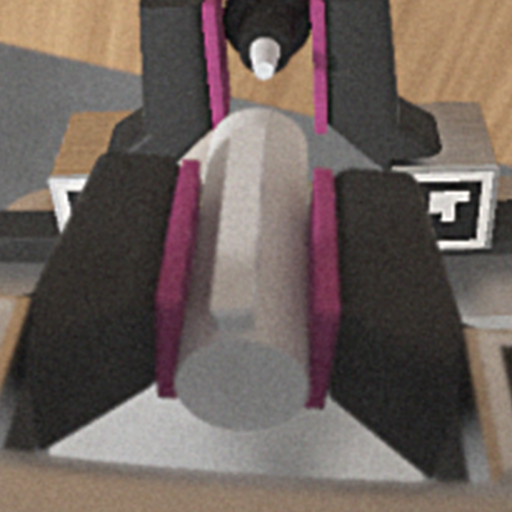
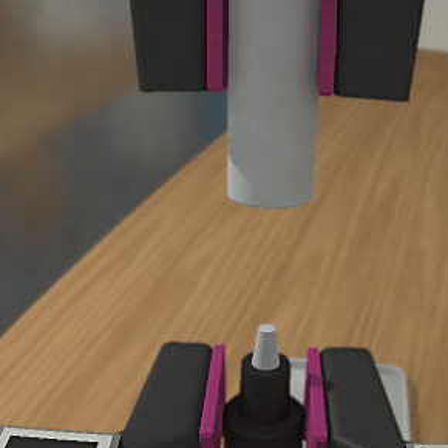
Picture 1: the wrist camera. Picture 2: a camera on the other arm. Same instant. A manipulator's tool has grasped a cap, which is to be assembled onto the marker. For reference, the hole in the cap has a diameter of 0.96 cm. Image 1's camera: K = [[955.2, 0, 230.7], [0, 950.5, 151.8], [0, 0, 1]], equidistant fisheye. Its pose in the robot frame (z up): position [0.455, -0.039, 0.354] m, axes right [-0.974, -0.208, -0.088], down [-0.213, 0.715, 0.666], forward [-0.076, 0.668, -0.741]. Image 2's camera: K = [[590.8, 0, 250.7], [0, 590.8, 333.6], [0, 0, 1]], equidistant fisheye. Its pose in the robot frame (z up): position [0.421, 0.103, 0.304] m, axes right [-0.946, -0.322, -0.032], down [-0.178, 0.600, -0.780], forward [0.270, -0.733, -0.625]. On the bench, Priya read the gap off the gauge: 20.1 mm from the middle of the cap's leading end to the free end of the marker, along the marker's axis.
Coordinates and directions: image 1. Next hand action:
It's lined up and straight, so push it straight on.
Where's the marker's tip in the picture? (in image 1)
(263, 70)
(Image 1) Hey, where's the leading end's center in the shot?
(258, 149)
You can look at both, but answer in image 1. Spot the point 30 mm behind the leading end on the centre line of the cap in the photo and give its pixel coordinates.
(246, 321)
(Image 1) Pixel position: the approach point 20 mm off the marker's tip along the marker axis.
(258, 148)
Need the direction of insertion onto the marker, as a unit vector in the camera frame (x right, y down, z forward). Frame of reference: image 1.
[0.06, -0.54, 0.84]
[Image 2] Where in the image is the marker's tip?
(266, 328)
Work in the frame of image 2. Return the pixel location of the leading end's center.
(270, 196)
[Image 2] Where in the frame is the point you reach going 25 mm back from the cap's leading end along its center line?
(275, 7)
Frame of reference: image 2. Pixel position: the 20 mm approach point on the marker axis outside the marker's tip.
(270, 196)
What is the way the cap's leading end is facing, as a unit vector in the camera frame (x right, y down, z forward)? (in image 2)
[-0.01, 0.87, 0.49]
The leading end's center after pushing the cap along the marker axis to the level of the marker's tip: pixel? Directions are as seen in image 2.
(266, 328)
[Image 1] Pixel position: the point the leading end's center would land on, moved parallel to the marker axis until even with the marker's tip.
(263, 70)
